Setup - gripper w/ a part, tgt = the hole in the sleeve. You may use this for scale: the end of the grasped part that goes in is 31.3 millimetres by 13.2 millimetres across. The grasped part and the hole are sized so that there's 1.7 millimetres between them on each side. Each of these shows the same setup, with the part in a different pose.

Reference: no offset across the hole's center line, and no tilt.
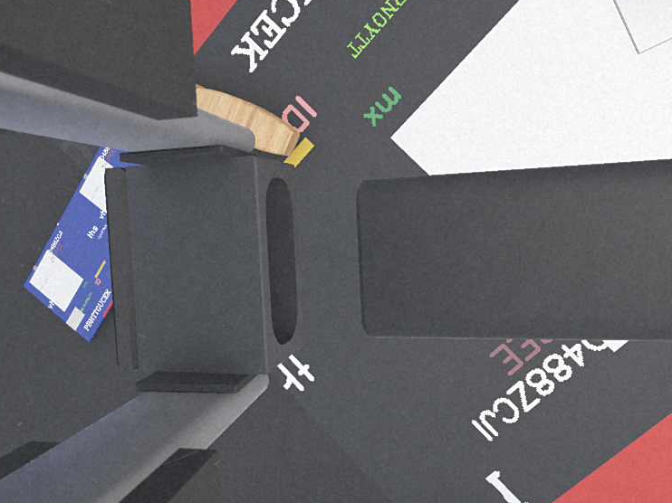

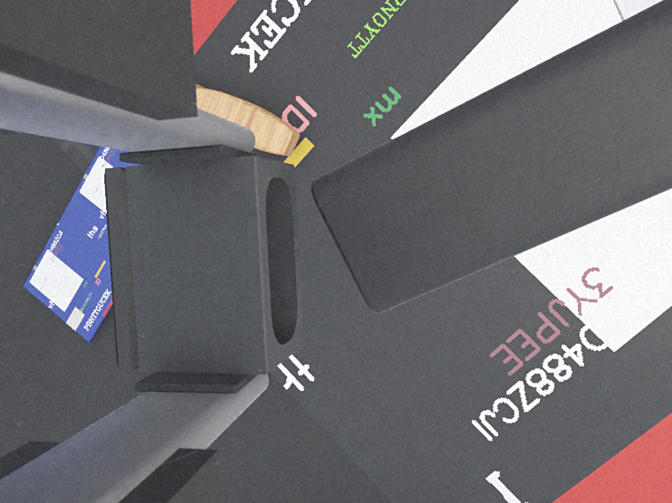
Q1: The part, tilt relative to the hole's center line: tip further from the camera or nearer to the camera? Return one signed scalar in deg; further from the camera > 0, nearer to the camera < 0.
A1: 1
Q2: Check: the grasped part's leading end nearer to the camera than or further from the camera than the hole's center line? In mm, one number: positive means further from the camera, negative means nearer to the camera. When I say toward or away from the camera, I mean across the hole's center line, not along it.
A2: 5.3
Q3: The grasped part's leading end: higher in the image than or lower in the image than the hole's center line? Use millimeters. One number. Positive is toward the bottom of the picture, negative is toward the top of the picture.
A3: -2.4
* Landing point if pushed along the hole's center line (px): (290, 249)

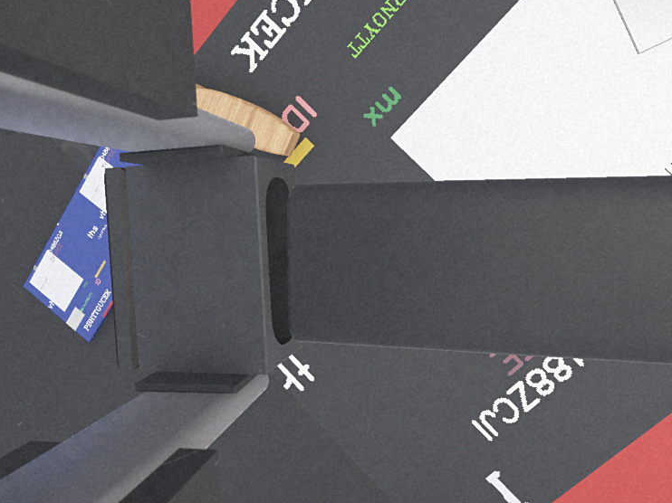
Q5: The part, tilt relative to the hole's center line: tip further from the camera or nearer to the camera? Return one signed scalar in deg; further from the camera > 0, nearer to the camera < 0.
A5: 0
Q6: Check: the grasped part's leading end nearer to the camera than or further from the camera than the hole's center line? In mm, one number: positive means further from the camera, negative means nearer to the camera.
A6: -3.9
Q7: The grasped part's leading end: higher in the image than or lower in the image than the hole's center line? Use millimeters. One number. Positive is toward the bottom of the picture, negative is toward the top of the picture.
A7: 0.4
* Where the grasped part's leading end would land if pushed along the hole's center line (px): (276, 262)

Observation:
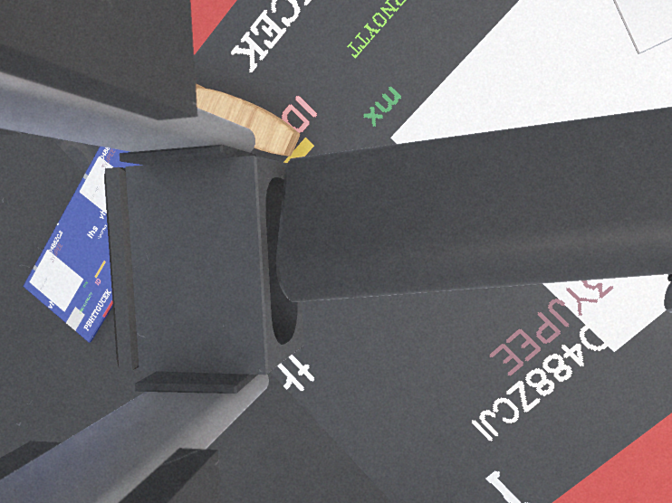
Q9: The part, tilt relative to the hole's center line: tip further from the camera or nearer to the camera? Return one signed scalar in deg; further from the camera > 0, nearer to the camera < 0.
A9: -3
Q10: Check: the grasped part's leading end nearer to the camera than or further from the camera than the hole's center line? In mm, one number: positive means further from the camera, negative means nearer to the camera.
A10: -4.0
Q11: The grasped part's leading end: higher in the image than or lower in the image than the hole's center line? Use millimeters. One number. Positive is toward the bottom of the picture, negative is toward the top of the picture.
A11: -6.7
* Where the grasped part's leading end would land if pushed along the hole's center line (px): (274, 228)

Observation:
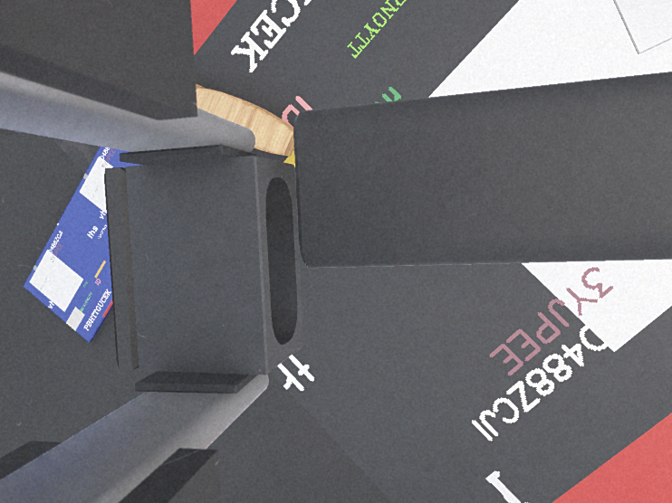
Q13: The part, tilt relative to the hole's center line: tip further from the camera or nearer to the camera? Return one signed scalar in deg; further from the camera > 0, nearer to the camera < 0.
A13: 0
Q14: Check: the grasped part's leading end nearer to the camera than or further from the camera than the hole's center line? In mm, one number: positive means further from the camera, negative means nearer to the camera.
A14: -1.9
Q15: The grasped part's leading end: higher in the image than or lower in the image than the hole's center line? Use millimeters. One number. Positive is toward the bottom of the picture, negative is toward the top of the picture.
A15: -14.2
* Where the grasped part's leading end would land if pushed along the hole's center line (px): (276, 192)

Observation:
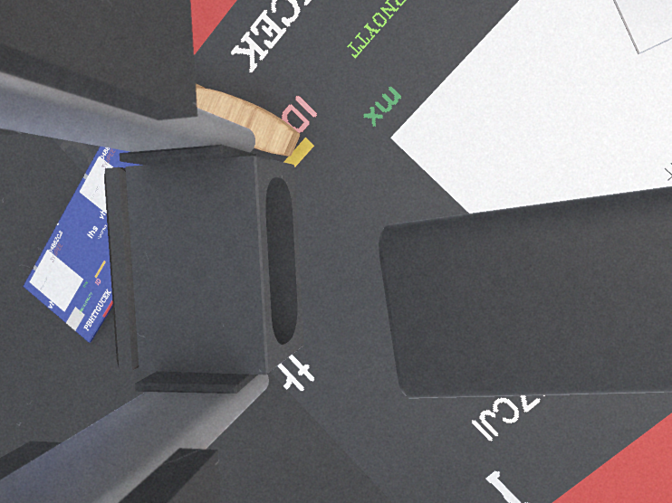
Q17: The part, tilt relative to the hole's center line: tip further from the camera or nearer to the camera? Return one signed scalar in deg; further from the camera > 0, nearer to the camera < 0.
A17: 5
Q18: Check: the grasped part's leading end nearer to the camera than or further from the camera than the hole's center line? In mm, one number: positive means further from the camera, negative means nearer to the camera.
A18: -8.6
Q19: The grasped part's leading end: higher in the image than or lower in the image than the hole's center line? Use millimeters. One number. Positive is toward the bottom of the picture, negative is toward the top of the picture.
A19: 10.0
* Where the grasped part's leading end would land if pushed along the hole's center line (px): (268, 310)

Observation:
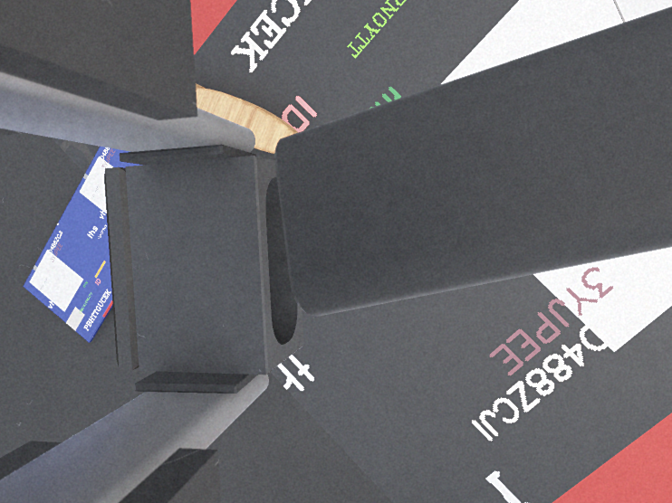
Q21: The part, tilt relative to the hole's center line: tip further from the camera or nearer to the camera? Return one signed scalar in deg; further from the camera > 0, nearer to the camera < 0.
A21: 7
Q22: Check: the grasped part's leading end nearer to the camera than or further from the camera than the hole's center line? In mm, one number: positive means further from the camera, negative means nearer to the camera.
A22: -19.5
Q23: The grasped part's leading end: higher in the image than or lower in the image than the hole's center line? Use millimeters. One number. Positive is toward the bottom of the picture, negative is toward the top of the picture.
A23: -6.3
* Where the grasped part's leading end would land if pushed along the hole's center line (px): (244, 229)

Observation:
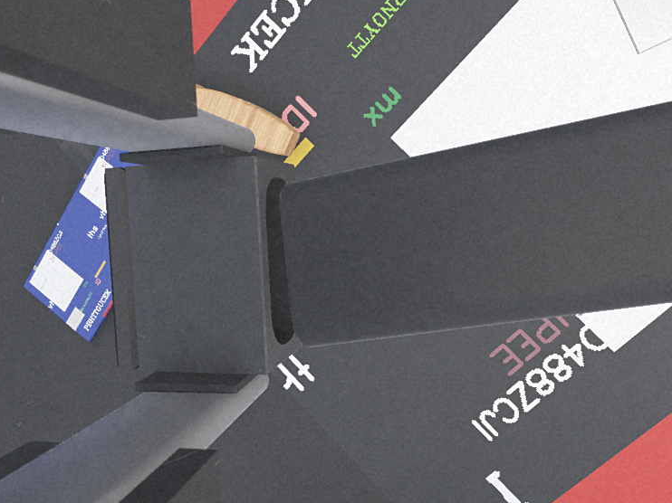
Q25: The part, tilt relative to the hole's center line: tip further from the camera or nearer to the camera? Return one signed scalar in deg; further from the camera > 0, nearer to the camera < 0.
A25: 1
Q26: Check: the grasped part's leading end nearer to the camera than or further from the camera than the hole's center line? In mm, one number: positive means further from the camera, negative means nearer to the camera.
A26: -9.1
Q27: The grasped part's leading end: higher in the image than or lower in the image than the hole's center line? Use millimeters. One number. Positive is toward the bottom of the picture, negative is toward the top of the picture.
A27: 1.0
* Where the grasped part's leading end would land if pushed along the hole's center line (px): (266, 265)
